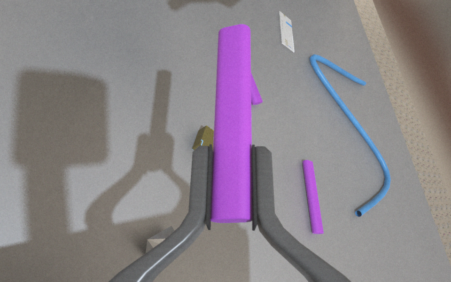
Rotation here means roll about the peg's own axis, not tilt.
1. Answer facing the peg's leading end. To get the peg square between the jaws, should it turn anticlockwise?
Yes
